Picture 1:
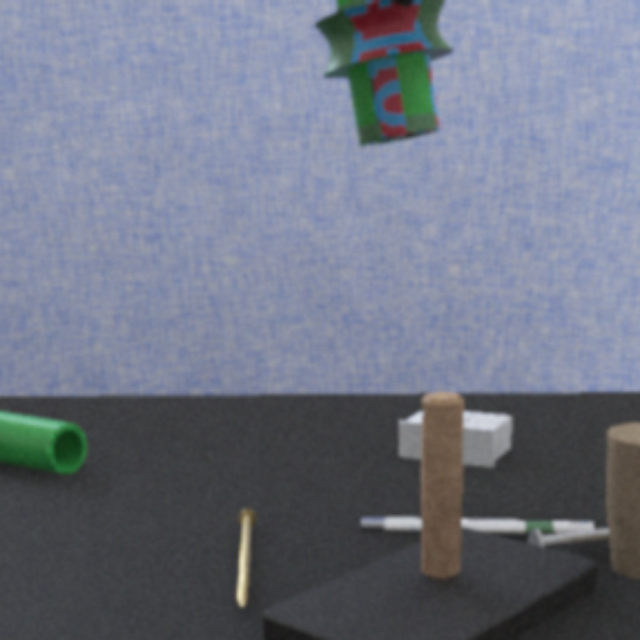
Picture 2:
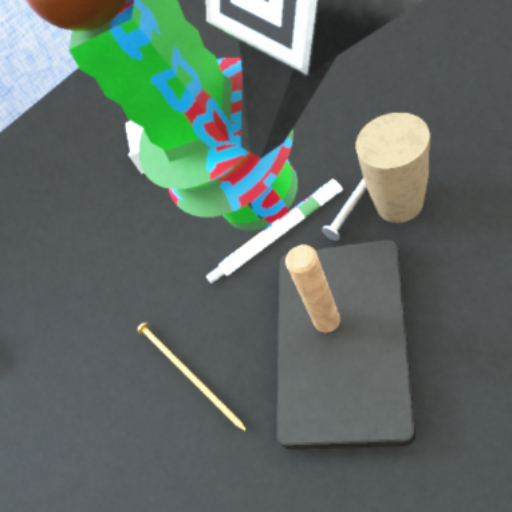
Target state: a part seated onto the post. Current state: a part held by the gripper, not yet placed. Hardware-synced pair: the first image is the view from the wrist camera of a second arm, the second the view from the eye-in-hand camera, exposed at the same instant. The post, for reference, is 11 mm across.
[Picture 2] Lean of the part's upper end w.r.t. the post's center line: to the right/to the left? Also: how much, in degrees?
9.9 degrees left
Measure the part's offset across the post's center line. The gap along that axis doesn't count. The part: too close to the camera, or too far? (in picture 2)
Too close
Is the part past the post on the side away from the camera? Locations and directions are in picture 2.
No
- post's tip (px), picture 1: (443, 395)
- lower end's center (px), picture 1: (399, 138)
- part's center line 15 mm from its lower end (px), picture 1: (388, 67)
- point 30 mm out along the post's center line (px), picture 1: (444, 278)
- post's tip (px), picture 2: (300, 257)
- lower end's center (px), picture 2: (260, 194)
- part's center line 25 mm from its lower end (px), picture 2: (203, 125)
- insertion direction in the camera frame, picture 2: [0.33, 0.42, 0.85]
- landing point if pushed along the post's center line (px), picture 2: (315, 317)
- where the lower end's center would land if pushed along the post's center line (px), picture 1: (400, 414)
